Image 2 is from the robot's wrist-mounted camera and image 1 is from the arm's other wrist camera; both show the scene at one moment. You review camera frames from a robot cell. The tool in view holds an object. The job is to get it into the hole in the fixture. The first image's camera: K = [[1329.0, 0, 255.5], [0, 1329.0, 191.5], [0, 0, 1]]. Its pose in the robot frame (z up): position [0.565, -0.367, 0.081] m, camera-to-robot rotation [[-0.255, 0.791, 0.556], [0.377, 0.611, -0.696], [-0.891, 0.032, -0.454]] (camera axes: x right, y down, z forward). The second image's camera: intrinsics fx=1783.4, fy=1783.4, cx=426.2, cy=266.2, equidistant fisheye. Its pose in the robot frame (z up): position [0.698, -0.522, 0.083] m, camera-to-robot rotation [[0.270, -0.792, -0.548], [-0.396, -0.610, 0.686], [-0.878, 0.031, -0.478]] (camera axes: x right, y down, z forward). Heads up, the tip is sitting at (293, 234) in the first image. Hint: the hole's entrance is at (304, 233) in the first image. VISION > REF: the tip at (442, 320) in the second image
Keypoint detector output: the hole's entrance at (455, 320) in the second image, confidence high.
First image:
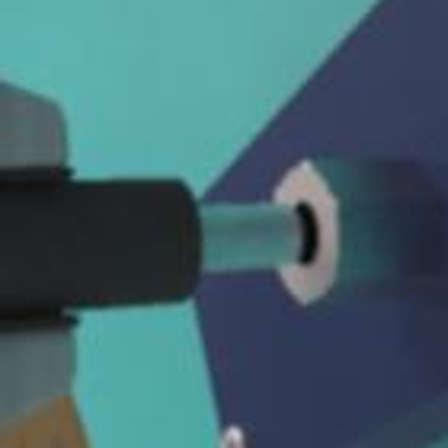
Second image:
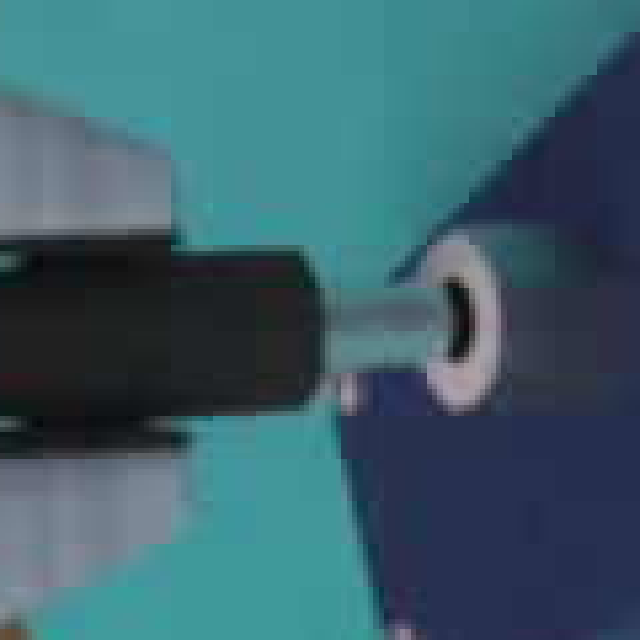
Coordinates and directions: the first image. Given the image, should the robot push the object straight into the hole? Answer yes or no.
Yes. It's lined up and straight, so slide it straight in.
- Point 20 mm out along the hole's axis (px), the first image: (84, 245)
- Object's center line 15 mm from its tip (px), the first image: (131, 242)
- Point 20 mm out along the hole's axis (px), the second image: (174, 335)
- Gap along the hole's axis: 1 mm
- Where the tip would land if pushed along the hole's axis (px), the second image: (455, 320)
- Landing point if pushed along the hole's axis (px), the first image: (304, 234)
